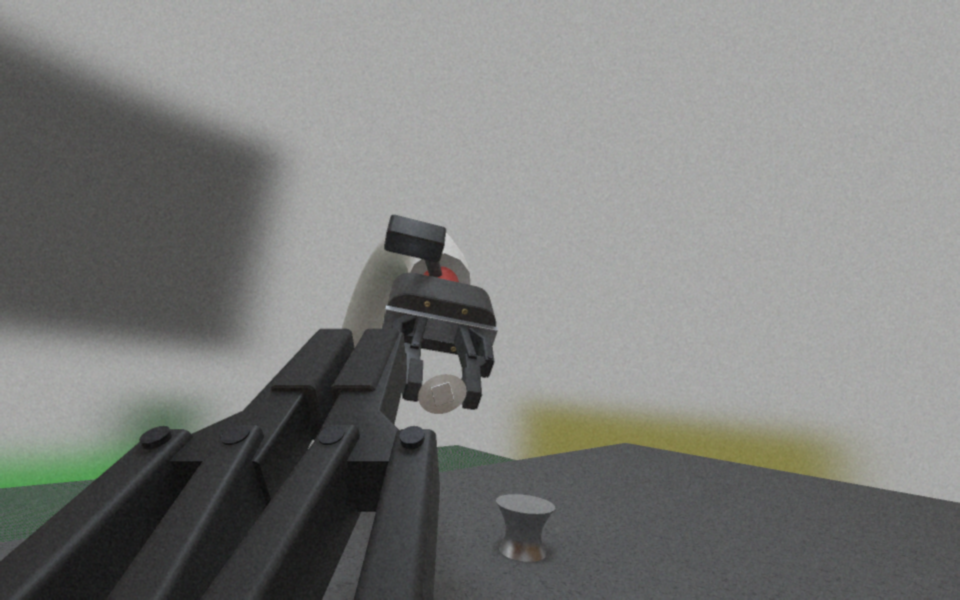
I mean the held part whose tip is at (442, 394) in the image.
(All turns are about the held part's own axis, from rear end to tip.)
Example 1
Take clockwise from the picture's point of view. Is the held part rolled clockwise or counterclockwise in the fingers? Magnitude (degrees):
Counterclockwise, 26°
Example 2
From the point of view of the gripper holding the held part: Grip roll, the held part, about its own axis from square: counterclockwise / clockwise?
Clockwise
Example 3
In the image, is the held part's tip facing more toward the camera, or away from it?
Toward
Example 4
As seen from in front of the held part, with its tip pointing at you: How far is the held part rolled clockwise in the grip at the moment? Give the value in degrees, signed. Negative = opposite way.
-26
